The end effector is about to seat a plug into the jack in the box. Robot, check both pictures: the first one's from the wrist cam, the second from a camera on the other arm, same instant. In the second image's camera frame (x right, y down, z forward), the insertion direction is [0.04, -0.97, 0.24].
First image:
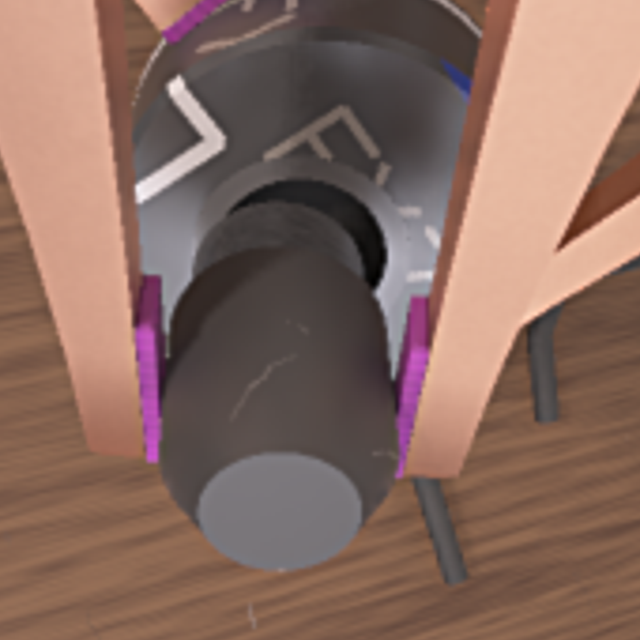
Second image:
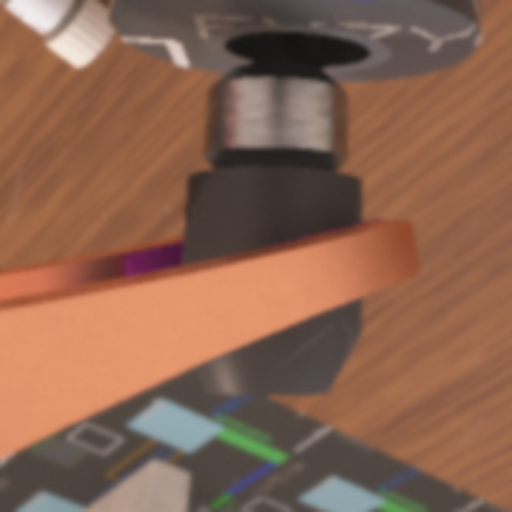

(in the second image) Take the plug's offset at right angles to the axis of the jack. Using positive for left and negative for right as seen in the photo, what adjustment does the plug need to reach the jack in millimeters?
-2.2 mm
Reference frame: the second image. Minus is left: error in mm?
-2.2 mm
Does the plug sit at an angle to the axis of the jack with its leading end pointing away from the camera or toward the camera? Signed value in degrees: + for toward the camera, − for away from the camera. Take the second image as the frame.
-2
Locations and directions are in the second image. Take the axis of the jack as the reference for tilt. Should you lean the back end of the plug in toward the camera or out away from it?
away
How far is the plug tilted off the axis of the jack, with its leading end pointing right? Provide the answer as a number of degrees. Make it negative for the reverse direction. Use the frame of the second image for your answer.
-2
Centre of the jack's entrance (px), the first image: (301, 256)
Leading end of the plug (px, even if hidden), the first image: (277, 263)
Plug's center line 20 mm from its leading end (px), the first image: (278, 377)
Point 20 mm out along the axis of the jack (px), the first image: (295, 366)
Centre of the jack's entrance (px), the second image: (297, 50)
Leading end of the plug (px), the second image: (278, 74)
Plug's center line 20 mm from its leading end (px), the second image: (274, 228)
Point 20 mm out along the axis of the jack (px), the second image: (288, 204)
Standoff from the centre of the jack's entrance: 3.1 mm
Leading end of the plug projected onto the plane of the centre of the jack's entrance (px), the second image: (280, 52)
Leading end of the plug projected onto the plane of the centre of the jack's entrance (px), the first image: (279, 248)
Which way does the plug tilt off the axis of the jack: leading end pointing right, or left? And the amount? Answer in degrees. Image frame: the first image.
Left, 3 degrees
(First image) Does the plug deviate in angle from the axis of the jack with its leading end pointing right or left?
Left
